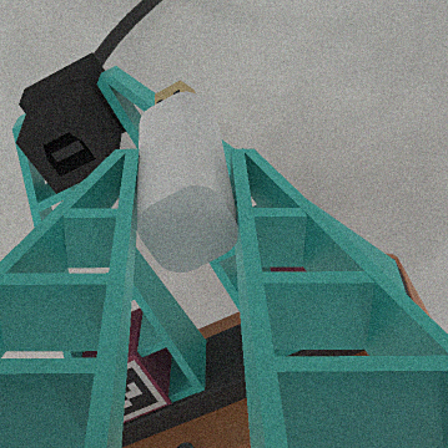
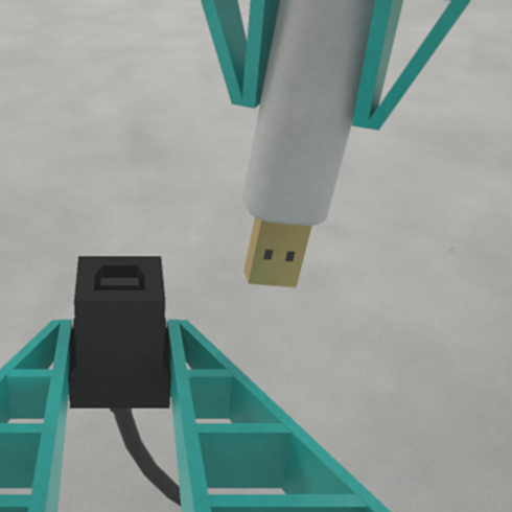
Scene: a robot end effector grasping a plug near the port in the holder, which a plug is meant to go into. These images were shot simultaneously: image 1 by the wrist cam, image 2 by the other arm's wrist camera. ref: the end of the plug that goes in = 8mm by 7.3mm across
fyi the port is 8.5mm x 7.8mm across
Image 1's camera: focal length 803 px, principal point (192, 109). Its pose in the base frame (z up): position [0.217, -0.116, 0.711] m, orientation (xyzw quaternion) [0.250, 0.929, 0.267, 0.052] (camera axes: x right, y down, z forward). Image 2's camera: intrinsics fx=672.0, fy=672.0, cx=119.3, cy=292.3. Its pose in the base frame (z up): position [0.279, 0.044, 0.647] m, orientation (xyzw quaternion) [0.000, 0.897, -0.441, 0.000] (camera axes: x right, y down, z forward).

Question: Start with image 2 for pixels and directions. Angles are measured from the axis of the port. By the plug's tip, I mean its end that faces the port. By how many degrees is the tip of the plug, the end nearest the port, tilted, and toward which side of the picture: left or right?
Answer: 5° to the left

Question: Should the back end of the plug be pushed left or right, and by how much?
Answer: Left, 5°

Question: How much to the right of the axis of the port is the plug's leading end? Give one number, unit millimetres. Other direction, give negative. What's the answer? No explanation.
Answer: 24.7

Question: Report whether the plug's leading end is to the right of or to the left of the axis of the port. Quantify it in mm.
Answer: Right, 24.7 mm

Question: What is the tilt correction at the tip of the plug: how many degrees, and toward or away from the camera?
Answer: 5° away from the camera

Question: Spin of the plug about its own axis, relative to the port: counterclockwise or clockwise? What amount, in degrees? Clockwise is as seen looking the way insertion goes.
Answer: 0°
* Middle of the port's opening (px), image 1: (67, 153)
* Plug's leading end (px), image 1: (177, 102)
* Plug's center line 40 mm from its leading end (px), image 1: (186, 204)
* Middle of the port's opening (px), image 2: (119, 277)
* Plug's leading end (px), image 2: (267, 276)
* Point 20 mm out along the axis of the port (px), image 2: (119, 167)
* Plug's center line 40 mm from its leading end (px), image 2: (325, 22)
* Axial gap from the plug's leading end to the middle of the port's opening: 0.7 mm
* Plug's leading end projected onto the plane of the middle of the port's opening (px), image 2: (267, 279)
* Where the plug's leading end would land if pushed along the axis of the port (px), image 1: (177, 100)

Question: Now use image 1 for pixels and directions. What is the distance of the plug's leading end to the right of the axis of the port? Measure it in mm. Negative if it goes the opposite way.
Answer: 19.7

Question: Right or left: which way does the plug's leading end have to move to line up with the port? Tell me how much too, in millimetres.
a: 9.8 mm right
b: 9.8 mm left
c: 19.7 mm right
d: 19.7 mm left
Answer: d
